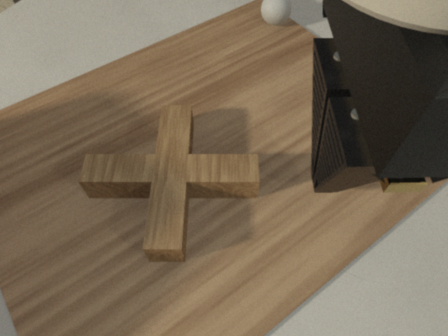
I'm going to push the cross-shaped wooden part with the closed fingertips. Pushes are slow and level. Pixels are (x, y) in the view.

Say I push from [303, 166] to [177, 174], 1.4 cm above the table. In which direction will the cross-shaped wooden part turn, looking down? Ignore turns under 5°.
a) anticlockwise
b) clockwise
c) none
c

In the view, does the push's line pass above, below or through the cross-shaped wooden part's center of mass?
Through it

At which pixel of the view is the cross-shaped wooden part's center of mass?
[172, 176]
